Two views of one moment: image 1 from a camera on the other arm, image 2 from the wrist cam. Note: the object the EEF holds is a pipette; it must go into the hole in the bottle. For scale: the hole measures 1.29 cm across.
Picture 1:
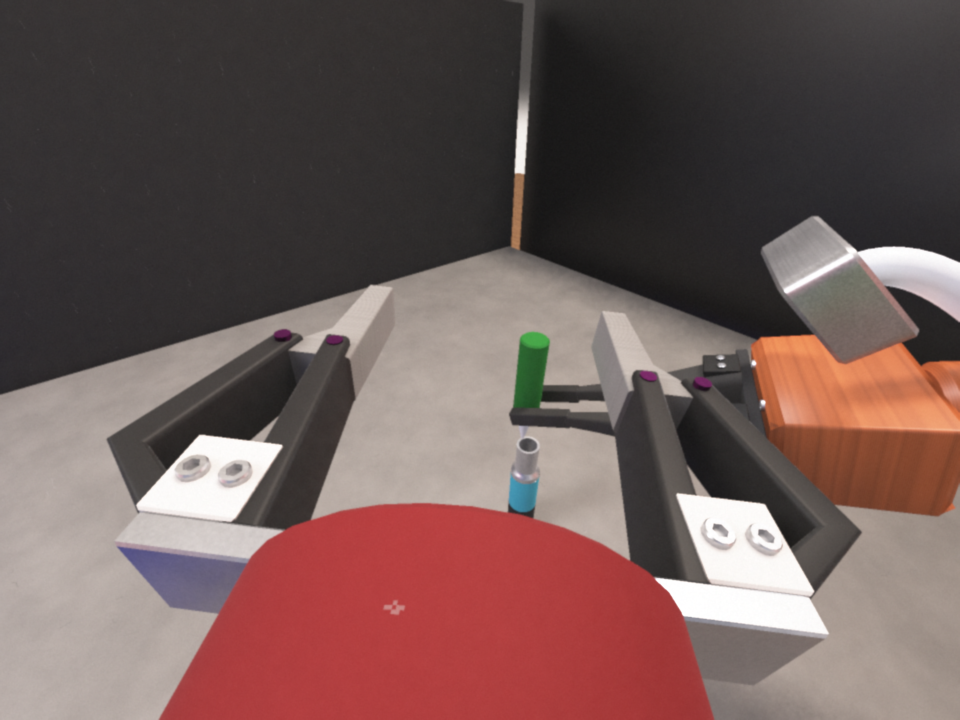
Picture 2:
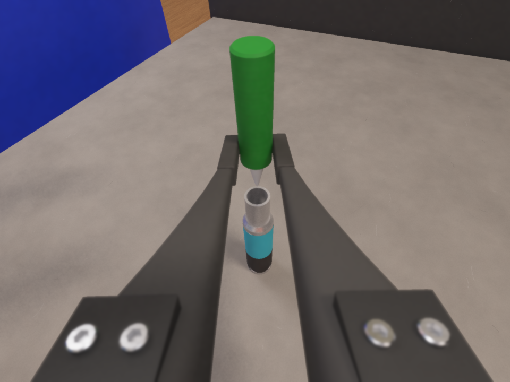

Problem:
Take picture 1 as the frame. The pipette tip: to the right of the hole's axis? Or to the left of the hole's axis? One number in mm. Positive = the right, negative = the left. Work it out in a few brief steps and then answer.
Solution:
Tip at x=522, y=437, hole at x=528, y=444
Gap along the axis ≈ 5.4 mm
Pushed straight in, it lands at x=521, y=442
Its miss has a component of 6.4 px to the left
Scale that way ≈ 1.44 px/mm
Offset = 6.4 / 1.44 = 4.4 mm
So: -4.4
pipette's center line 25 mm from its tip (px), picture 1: x=525, y=410
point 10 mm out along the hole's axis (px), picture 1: x=529, y=434
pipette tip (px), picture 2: x=257, y=184
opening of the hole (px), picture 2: x=257, y=195
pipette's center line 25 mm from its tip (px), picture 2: x=255, y=154
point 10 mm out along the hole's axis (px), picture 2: x=256, y=185
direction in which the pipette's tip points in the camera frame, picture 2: [0.03, 0.62, 0.78]
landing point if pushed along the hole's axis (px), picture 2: x=257, y=190
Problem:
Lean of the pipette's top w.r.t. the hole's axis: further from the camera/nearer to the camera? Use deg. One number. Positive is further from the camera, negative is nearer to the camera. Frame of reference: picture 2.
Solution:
-1
